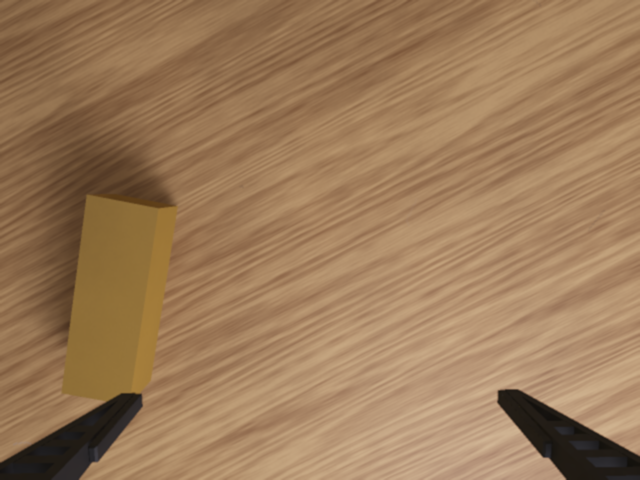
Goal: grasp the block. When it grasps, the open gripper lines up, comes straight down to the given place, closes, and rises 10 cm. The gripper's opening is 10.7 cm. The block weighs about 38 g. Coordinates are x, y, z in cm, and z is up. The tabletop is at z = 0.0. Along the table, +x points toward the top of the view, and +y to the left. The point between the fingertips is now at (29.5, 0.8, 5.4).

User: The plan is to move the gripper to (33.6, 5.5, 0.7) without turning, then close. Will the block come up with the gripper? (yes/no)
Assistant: yes
